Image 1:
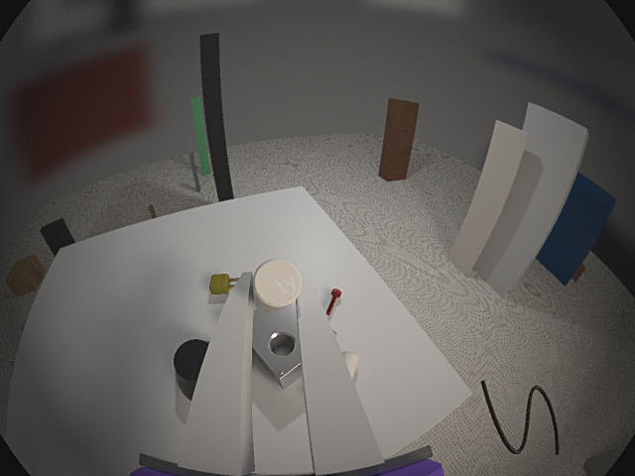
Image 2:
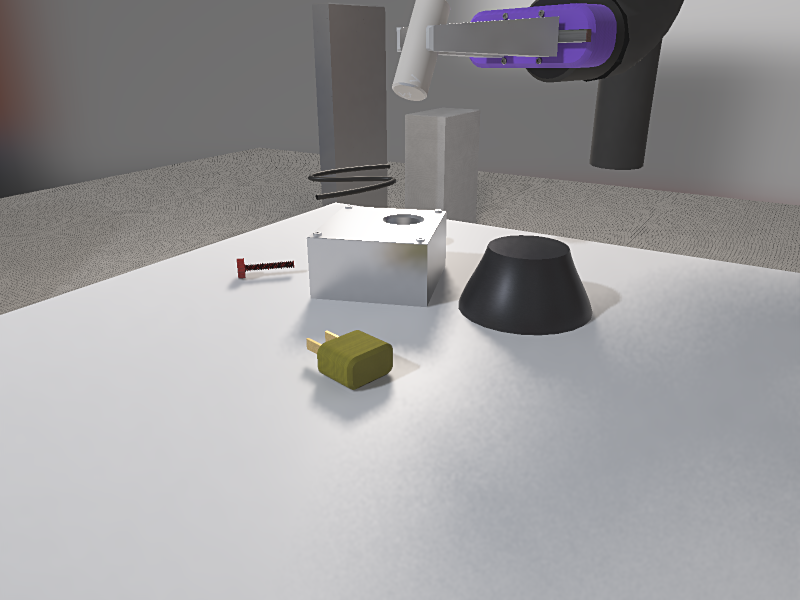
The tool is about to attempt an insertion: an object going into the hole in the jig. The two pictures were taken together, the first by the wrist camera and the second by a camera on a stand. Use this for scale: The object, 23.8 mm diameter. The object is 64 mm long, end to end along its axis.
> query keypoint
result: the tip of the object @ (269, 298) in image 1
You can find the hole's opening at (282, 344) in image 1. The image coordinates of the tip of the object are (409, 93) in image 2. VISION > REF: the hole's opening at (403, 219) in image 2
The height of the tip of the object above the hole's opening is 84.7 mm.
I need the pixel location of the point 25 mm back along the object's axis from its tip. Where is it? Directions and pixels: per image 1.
(272, 293)
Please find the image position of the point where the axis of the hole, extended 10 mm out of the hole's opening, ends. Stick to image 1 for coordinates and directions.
(281, 339)
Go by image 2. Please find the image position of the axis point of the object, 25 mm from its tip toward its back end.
(418, 57)
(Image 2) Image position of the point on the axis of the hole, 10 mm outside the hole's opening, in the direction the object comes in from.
(403, 205)
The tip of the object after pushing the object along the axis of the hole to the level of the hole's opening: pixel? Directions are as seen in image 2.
(409, 218)
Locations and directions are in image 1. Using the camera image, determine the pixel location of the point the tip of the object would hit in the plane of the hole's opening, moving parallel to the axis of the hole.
(280, 347)
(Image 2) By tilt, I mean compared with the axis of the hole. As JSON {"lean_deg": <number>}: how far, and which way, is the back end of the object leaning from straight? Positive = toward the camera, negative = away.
{"lean_deg": -28}
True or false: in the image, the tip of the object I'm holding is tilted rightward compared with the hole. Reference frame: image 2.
False
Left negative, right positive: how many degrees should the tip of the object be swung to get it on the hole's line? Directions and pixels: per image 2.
15°
